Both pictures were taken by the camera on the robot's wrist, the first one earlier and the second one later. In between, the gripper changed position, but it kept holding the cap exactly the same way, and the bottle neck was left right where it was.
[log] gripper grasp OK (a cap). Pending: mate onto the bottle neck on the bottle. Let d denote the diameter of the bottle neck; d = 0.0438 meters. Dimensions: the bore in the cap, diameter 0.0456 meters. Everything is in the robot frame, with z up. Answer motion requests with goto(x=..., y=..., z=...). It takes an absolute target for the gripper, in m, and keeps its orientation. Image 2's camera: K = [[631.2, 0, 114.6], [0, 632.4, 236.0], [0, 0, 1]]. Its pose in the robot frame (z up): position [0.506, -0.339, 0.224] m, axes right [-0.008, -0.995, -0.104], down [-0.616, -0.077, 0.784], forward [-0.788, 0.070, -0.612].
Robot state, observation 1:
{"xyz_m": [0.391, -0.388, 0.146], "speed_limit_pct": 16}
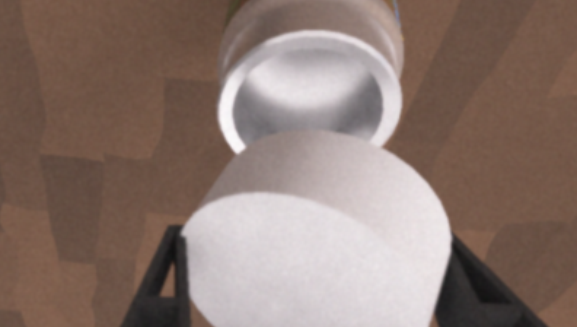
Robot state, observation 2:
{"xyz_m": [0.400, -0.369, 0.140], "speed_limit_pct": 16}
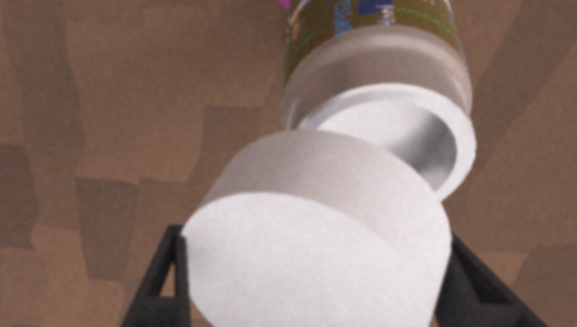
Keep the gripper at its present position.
goto(x=0.400, y=-0.369, z=0.140)
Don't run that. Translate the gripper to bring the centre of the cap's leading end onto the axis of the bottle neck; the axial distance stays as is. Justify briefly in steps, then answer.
Now at [0.400, -0.369, 0.140]
Move by [-0.005, -0.014, 0.002]
x: 0.400 - 0.005 = 0.395
y: -0.369 - 0.014 = -0.383
z: 0.140 + 0.002 = 0.142
Final answer: goto(x=0.395, y=-0.383, z=0.142)
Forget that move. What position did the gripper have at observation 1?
[0.391, -0.388, 0.146]
